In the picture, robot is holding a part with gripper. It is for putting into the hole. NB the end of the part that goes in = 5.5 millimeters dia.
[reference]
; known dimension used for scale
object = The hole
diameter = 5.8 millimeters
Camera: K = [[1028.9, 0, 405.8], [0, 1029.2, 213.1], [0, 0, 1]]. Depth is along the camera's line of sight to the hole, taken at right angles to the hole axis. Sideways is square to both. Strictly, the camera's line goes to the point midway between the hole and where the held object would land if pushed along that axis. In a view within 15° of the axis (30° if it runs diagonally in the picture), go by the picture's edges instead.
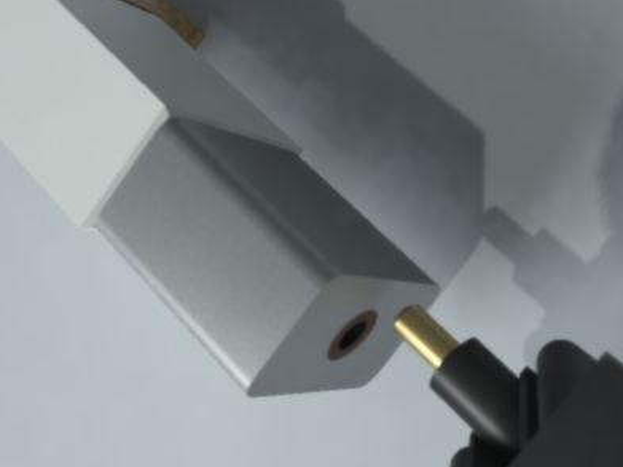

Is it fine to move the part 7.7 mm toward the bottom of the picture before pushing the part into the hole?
Yes. It's already straight, so go ahead.

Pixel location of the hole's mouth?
(352, 335)

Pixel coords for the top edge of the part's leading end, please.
(412, 305)

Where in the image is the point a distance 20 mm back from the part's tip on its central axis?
(497, 404)

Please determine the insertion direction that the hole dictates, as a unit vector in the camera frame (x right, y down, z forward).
[-0.68, -0.61, 0.40]

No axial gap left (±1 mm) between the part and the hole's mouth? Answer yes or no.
no

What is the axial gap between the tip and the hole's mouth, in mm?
3.5 mm

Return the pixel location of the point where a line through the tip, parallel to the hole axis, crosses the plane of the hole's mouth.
(387, 299)

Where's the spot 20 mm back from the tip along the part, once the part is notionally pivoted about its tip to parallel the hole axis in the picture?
(497, 404)
